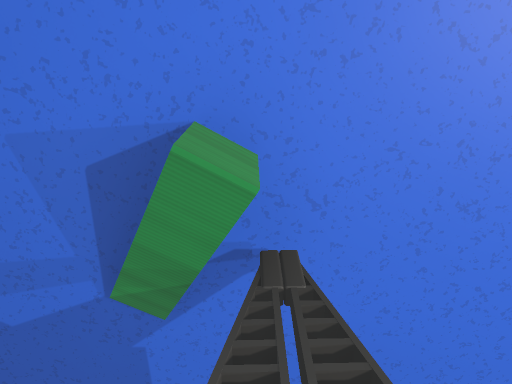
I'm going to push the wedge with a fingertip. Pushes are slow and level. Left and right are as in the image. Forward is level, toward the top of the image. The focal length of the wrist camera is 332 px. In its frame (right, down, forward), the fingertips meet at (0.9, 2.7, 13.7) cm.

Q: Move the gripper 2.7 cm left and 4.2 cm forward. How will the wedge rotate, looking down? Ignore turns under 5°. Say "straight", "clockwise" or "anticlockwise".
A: anticlockwise

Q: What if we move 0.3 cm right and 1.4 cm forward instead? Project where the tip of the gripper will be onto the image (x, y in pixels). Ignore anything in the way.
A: (287, 228)

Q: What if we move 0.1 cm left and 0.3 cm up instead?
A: (276, 263)
